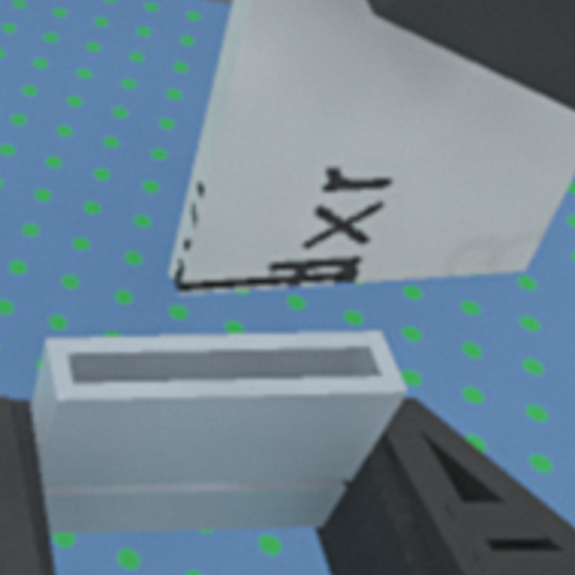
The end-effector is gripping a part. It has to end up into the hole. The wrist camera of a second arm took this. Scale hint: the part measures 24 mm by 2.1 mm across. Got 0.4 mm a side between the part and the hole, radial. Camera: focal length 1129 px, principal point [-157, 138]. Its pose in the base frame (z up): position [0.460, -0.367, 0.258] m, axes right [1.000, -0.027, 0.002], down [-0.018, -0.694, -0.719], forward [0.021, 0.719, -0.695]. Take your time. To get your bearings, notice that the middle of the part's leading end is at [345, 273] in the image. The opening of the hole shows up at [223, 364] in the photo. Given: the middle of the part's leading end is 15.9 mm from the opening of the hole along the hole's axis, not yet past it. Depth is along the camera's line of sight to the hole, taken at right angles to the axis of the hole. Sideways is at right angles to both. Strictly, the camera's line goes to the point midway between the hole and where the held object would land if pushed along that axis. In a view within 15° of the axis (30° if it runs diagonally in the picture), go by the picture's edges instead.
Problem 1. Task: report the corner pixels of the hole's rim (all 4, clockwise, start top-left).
[66, 353], [369, 346], [382, 376], [72, 383]
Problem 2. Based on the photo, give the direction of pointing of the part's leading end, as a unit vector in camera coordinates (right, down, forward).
[0.01, 0.78, 0.63]
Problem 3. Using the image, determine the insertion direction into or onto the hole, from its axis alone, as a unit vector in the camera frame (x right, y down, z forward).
[0.00, 0.71, 0.70]
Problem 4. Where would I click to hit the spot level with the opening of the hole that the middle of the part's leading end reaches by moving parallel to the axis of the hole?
[282, 401]
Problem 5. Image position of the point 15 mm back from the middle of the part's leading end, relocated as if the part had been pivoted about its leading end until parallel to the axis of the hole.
[425, 113]
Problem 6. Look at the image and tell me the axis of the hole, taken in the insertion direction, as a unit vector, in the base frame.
[0.00, 0.01, -1.00]
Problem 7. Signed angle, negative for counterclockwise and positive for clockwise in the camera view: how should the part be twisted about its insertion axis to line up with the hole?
3°
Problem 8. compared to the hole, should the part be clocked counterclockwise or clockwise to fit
clockwise
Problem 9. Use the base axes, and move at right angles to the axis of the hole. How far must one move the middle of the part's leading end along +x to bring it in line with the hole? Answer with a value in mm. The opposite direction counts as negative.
-3.7
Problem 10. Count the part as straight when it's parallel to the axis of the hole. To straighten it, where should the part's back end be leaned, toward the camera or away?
It should be leaned toward the camera.
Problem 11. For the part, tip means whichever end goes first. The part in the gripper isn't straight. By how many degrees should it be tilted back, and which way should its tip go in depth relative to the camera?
4°, tip away from the camera
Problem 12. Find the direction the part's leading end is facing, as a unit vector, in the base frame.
[0.01, -0.09, -1.00]
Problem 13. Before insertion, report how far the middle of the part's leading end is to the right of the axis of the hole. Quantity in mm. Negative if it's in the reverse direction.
5.0
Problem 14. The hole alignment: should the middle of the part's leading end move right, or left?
left
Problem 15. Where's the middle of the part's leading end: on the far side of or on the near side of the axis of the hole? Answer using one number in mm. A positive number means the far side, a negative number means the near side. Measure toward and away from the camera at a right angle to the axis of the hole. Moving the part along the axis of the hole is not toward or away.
-0.8
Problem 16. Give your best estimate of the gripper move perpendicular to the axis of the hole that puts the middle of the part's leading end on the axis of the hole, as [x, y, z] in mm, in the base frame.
[-3.7, 3.5, 0.0]
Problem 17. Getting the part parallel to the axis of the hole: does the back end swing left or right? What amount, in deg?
right, 4 deg
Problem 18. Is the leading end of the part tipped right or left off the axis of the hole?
right
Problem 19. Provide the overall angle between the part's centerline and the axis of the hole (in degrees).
6 deg
